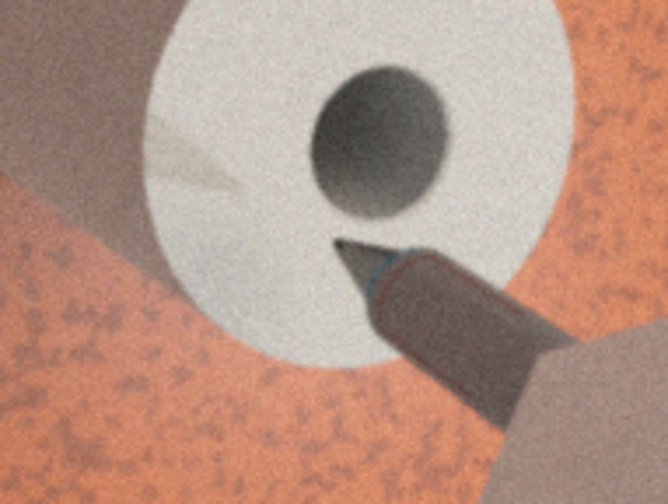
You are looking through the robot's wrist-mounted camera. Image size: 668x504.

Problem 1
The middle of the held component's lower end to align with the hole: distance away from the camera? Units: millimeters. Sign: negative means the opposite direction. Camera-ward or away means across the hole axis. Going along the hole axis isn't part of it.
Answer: 5.9
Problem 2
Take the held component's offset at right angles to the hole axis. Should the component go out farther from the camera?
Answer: Yes
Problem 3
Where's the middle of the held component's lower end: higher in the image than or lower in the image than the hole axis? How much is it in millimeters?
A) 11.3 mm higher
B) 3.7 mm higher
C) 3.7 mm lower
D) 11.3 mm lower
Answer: D
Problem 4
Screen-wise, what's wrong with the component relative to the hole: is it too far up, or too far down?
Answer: It's too far down on the screen.
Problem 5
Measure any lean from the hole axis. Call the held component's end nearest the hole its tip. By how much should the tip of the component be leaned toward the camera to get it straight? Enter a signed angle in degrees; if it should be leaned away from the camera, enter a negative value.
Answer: 7°
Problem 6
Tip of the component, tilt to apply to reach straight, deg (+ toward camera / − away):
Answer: 7°
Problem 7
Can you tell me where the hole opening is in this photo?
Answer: (382, 145)
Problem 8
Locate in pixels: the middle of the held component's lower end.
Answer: (335, 242)
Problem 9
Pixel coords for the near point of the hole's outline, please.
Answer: (322, 112)
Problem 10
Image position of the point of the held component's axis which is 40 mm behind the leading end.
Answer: (507, 363)
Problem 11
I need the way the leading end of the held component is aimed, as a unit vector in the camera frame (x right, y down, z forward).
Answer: [-0.48, -0.32, 0.81]
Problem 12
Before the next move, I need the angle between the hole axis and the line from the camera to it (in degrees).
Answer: 33 degrees
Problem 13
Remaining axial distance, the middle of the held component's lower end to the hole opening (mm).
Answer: 9.8 mm
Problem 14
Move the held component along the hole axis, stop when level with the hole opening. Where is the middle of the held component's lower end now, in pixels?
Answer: (292, 217)
